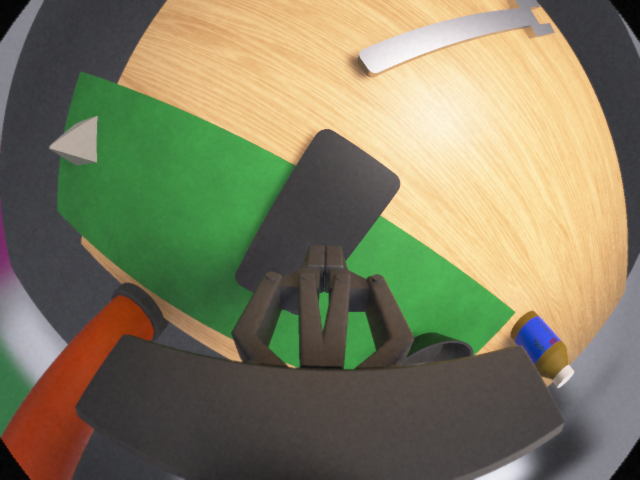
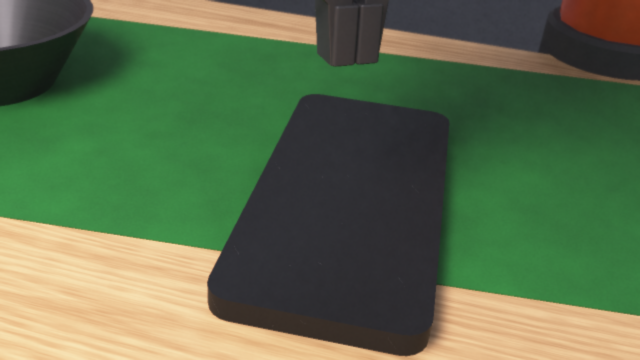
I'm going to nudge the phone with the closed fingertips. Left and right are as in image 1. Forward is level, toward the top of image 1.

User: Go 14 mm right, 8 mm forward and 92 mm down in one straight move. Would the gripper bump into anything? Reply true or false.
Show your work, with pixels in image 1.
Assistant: Path of the gripper's tip: [324, 258] to [341, 205]
Height above the table: 73 mm to -19 mm
After 64 mm, a finger hits the phone at [339, 225].
Answer: true
